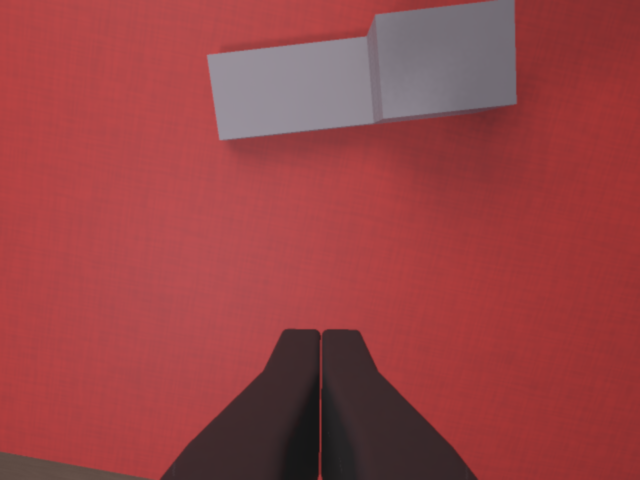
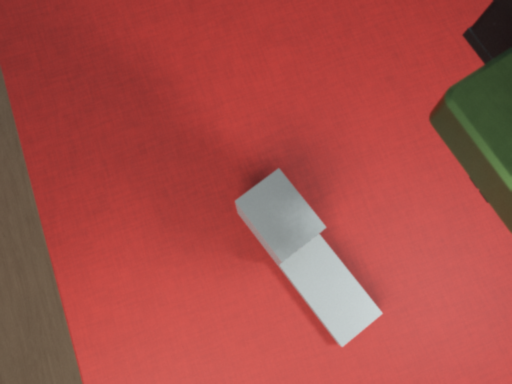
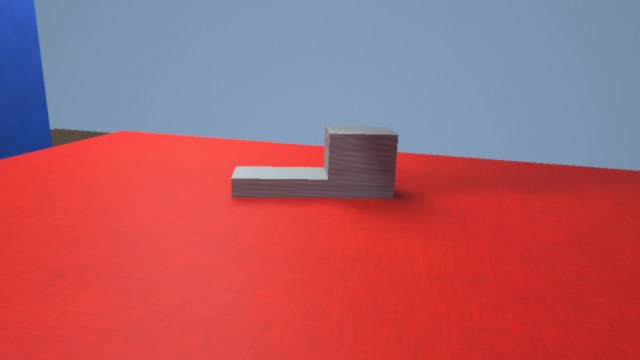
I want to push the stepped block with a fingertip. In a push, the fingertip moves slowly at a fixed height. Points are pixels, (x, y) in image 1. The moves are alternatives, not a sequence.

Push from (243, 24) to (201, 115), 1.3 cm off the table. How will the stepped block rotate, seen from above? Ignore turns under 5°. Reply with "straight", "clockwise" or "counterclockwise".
counterclockwise

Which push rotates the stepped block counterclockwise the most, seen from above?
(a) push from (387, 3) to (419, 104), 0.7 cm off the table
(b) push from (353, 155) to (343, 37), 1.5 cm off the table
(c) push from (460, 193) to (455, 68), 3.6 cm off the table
(c)

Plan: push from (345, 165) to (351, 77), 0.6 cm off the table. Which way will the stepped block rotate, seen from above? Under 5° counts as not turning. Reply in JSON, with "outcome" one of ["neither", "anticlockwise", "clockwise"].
{"outcome": "clockwise"}
